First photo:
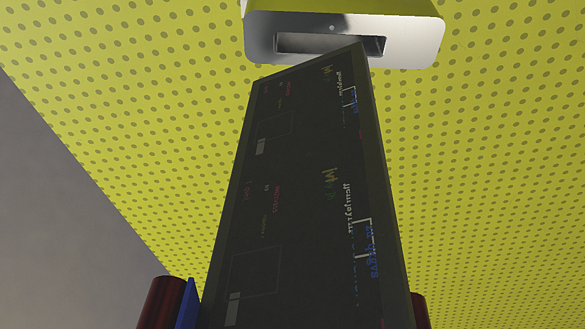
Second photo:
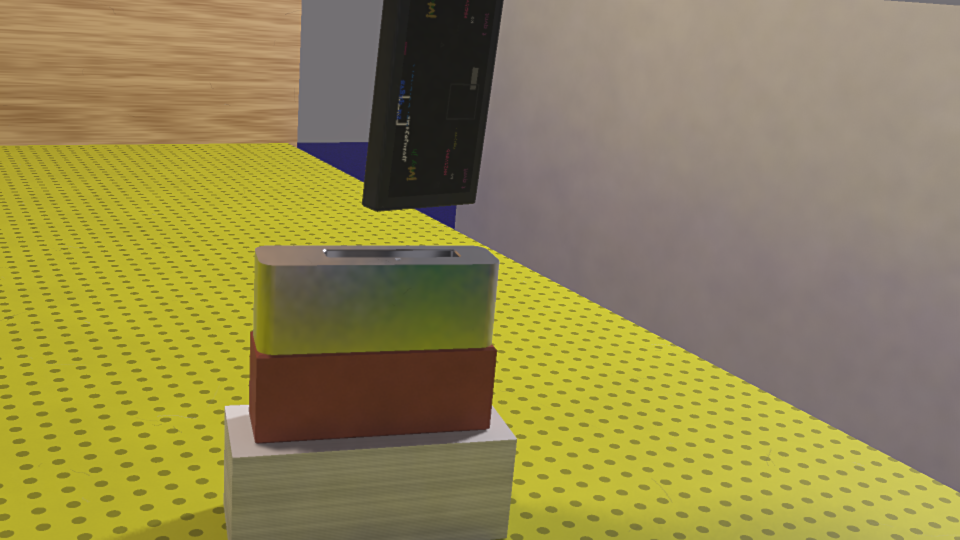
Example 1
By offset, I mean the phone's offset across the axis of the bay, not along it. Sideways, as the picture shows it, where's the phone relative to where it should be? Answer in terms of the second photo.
Too far right
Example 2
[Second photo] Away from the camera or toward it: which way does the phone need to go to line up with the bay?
toward
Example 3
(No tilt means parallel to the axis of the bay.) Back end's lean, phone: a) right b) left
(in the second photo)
a
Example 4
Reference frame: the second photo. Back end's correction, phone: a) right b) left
b
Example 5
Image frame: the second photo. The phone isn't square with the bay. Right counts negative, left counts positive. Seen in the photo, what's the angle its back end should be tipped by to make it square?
3.1°
